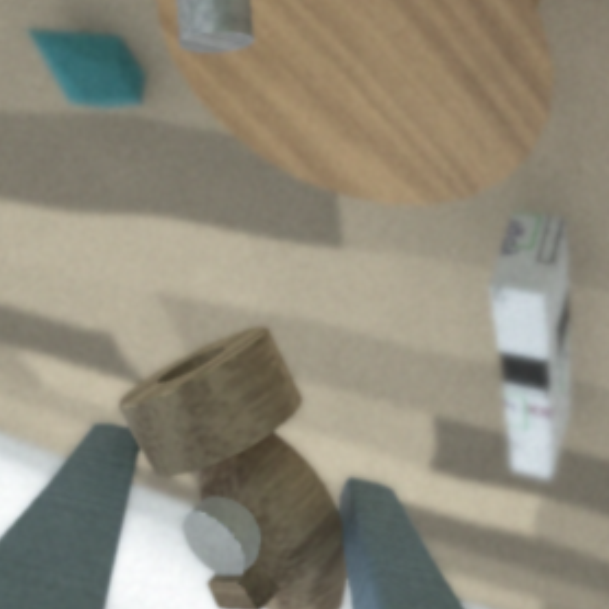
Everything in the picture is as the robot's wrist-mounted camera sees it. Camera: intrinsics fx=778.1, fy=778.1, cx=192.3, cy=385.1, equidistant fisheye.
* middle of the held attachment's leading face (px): [191, 364]
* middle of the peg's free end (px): [216, 42]
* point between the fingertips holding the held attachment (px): [243, 467]
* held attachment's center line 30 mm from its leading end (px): [312, 601]
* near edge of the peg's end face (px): [216, 31]
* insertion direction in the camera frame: [-0.06, -0.99, -0.15]
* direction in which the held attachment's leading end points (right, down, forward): [-0.45, -0.88, -0.17]
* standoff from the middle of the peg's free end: 31.7 mm
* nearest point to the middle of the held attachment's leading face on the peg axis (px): [236, 366]
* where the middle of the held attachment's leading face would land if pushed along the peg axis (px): [172, 55]
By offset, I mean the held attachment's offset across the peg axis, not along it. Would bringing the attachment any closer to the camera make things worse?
No
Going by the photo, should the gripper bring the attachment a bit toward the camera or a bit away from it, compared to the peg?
A bit toward the camera, 3.7 mm.
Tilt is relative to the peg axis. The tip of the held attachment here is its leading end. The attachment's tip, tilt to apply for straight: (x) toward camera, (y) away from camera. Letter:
y
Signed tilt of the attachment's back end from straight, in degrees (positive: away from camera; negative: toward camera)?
+2.9°
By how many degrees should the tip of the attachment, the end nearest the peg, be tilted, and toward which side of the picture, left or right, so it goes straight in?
23.3° to the right
